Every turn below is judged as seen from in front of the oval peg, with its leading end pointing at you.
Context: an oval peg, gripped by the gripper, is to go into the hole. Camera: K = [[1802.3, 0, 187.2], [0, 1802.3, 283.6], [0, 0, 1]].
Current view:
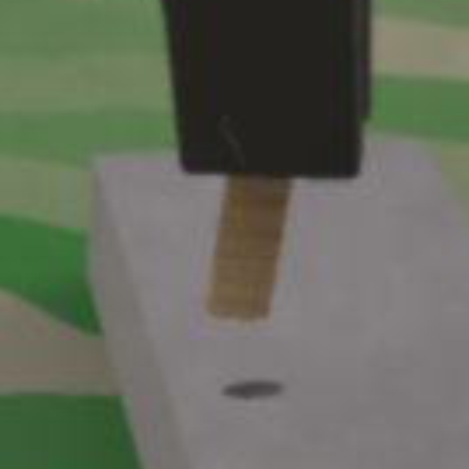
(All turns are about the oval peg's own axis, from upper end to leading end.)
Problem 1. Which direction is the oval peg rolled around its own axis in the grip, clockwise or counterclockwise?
Clockwise
